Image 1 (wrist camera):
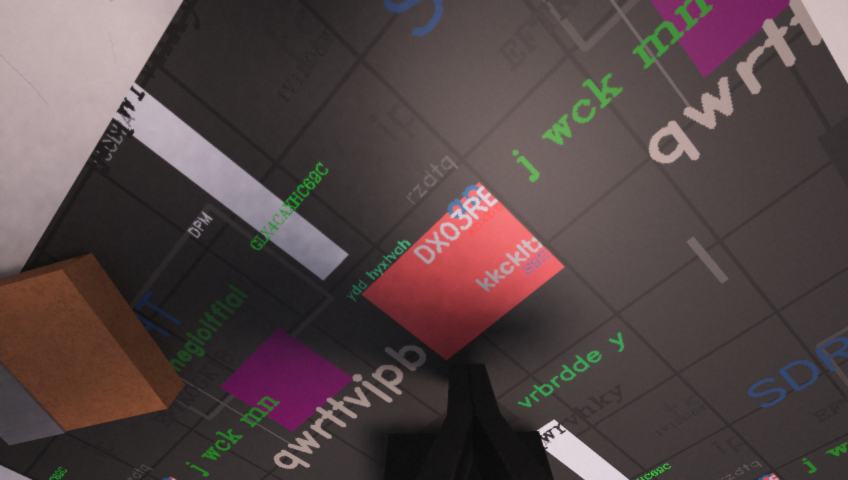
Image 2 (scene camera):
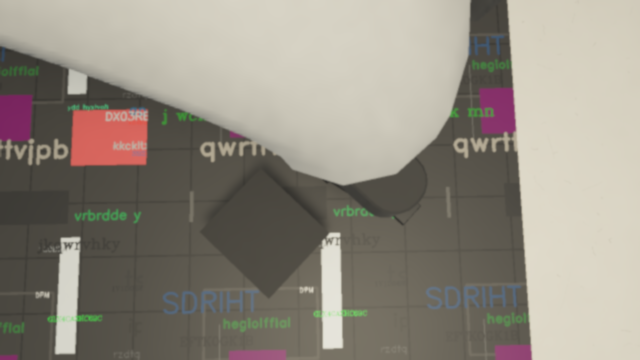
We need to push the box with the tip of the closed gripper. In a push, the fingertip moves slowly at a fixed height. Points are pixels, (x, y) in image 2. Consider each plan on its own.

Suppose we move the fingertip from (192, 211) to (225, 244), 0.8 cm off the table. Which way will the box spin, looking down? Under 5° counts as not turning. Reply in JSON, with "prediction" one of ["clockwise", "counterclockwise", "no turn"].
{"prediction": "counterclockwise"}

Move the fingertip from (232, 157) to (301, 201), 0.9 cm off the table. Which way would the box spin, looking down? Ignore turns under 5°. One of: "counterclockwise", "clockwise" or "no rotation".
clockwise

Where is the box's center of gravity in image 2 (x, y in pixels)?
(267, 233)

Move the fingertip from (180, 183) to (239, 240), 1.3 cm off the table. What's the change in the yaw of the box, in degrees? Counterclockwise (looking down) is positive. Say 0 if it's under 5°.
14

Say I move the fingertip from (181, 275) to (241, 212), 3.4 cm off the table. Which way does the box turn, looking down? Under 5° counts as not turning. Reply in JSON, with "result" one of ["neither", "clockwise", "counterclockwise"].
{"result": "clockwise"}

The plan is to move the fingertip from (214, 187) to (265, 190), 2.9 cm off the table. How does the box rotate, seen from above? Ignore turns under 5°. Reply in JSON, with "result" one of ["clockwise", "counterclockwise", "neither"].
{"result": "clockwise"}

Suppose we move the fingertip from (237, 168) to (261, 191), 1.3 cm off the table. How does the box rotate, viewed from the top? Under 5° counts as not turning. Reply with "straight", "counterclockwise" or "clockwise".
clockwise

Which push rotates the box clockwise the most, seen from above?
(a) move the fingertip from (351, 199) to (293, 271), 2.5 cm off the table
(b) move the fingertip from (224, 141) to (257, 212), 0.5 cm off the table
(a)
